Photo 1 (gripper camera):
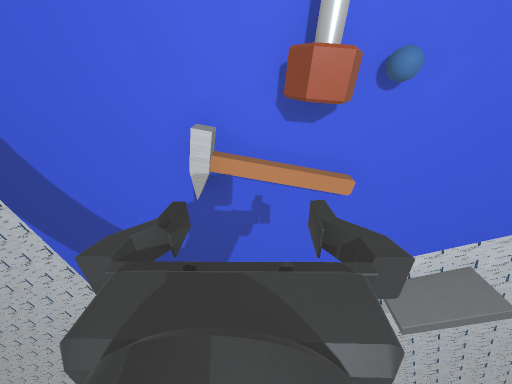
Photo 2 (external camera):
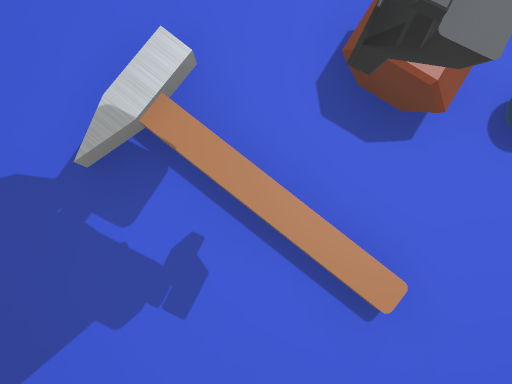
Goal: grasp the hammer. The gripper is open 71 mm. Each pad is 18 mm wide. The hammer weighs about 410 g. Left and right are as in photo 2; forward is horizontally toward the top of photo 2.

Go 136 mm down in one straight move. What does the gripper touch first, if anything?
Nothing
